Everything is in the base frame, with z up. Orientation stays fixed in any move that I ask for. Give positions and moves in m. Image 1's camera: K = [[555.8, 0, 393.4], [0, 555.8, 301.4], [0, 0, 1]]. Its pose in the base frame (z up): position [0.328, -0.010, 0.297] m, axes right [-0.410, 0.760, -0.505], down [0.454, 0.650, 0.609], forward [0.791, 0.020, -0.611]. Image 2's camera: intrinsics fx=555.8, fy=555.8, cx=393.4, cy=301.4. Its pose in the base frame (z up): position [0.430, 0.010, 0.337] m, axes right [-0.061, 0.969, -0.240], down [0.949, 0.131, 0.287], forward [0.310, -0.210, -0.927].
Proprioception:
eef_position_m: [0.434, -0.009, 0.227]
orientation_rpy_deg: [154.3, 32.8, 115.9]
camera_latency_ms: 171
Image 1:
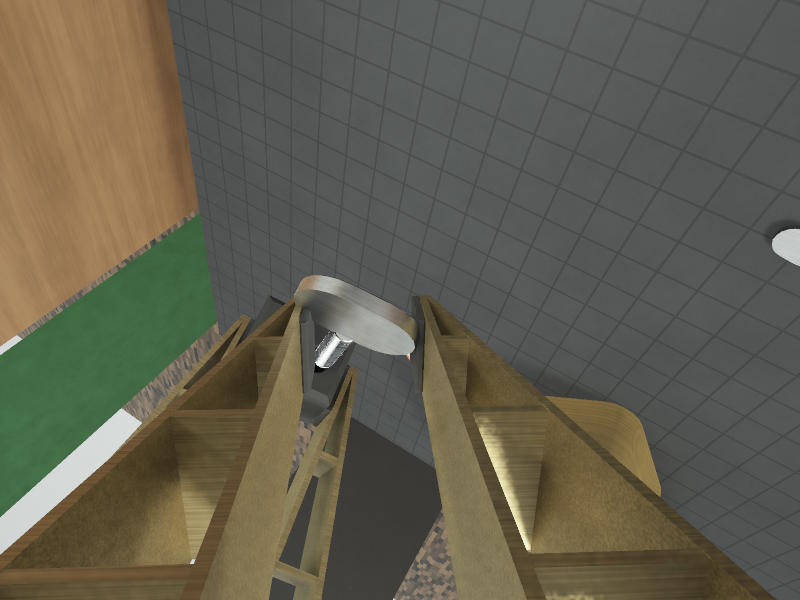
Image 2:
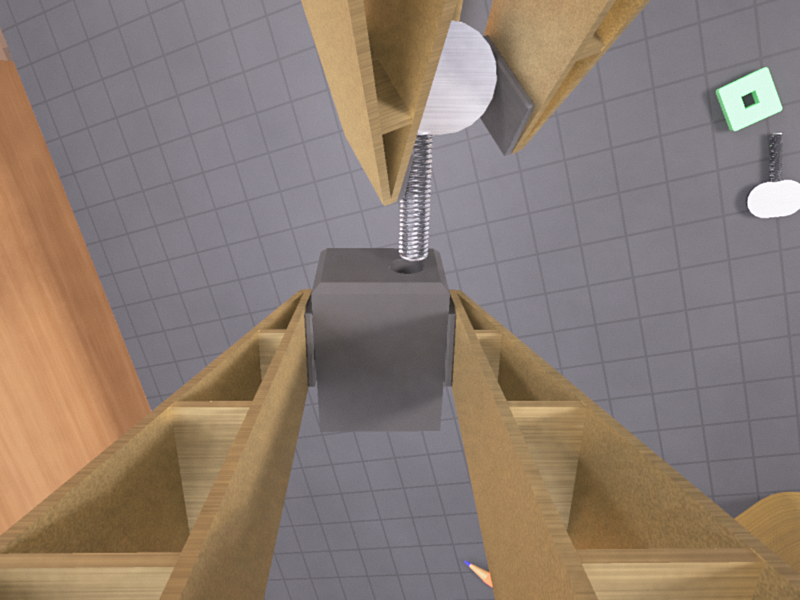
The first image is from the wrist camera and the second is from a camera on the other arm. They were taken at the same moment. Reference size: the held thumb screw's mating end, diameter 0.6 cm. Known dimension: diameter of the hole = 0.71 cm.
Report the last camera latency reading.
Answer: 171 ms
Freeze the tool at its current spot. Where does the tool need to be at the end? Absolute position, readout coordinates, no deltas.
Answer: [0.434, -0.009, 0.227]
